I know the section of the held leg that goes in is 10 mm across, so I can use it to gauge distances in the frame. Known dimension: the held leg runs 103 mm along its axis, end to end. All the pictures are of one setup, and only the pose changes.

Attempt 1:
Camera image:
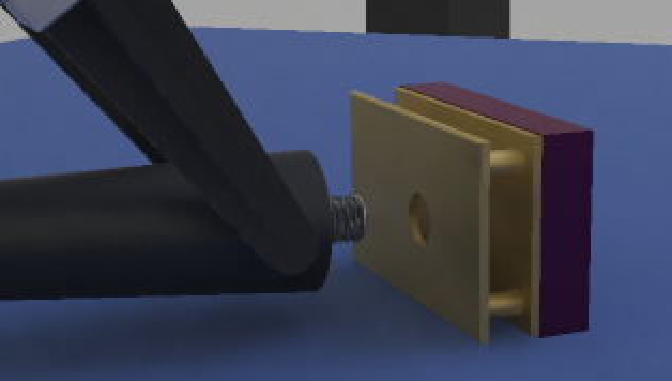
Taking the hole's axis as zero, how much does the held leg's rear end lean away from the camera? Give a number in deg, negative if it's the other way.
0

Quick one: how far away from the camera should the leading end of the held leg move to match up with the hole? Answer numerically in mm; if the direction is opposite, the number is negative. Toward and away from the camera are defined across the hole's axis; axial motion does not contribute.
-4
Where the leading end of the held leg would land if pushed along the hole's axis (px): (410,212)

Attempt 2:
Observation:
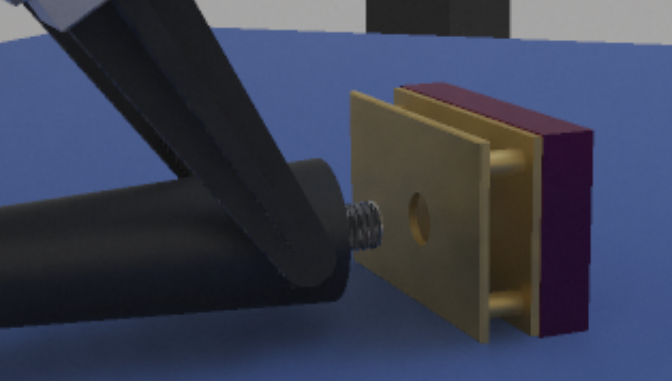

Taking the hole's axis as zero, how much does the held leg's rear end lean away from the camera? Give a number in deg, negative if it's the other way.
0

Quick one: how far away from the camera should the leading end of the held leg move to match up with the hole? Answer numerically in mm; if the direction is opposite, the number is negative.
0
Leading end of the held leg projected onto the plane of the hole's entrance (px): (419,219)

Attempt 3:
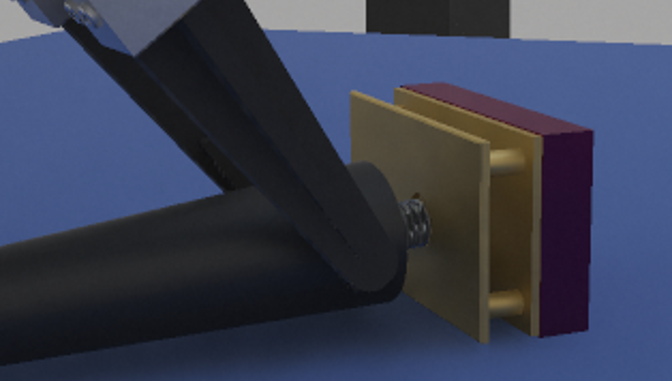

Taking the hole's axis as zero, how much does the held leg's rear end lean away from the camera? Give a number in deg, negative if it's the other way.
-3

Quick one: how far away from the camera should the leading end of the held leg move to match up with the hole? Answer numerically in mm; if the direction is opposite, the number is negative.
2
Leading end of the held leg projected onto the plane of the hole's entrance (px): (423,222)

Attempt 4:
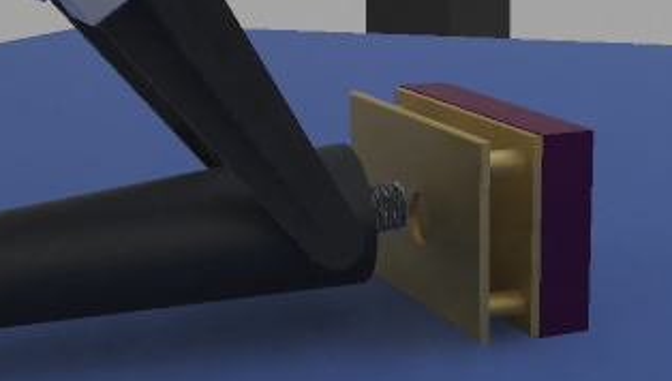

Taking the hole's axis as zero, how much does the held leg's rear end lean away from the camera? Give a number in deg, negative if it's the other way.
1

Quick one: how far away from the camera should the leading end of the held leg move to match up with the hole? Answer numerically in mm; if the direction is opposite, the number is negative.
-2
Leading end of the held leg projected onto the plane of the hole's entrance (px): (413,203)

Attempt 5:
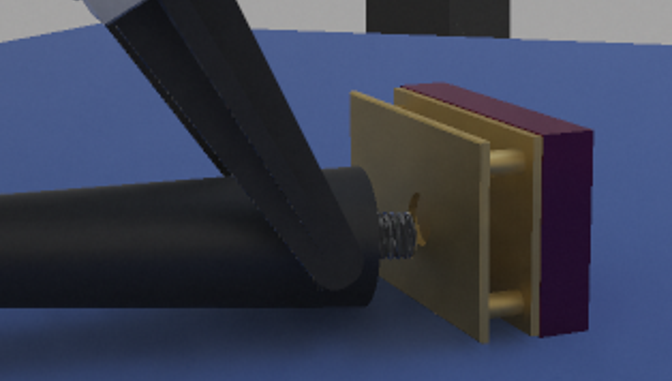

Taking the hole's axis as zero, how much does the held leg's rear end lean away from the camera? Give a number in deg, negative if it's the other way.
4

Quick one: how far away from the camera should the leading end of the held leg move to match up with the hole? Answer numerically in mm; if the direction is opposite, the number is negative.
-3
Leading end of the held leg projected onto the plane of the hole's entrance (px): (415,234)

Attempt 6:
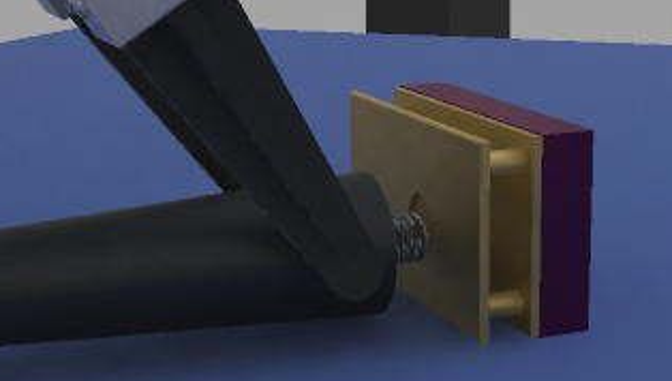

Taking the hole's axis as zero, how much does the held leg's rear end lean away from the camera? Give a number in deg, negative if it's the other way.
0

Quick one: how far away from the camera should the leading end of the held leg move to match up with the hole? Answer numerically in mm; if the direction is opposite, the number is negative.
3
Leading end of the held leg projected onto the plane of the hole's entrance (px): (426,235)

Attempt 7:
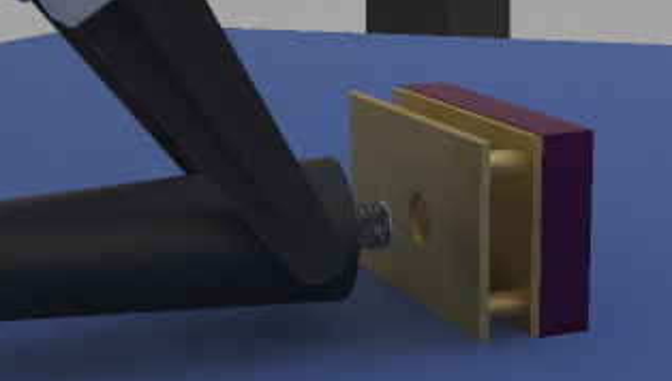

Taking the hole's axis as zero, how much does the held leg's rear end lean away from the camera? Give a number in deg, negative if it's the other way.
1

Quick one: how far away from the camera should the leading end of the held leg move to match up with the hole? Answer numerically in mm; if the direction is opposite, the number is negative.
2
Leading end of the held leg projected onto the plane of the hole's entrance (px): (422,219)
